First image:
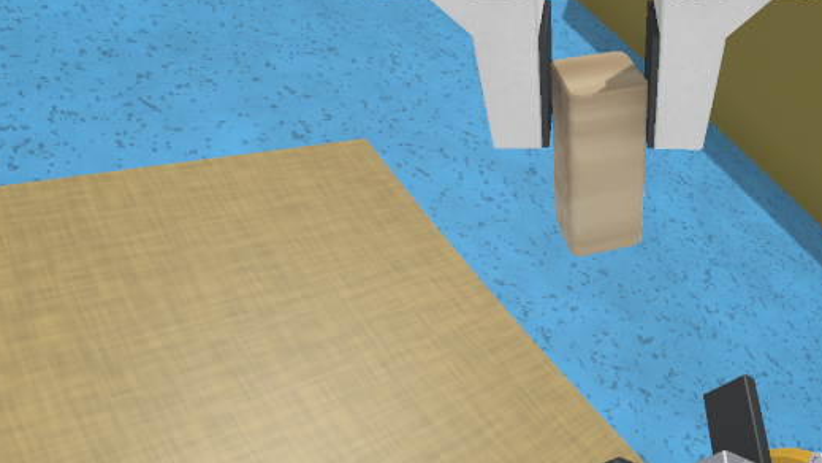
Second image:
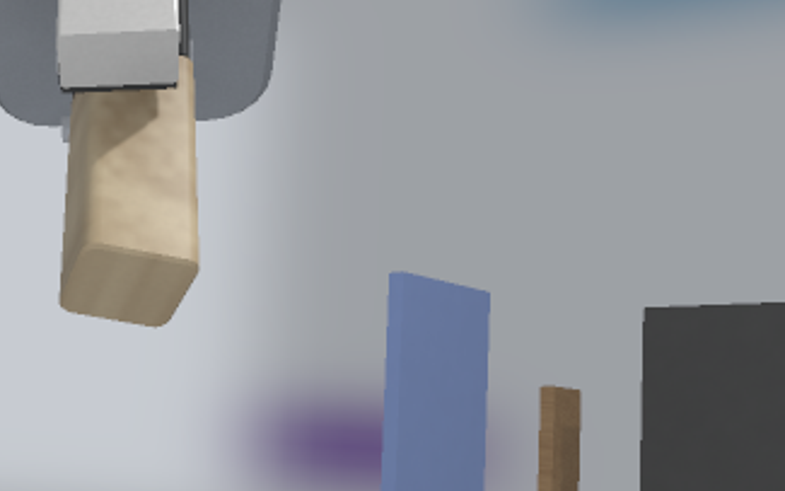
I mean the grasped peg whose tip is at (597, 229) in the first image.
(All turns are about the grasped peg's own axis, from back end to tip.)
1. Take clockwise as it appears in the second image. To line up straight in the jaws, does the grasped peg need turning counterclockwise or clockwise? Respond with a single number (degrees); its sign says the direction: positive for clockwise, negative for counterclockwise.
-17.8

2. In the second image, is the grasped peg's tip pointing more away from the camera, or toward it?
toward

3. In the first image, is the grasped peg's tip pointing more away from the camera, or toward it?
away

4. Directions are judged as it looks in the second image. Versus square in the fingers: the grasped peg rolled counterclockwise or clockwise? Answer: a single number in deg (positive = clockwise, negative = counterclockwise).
17.8

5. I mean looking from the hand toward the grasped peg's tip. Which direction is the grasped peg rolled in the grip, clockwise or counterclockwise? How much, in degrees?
counterclockwise, 17.8°
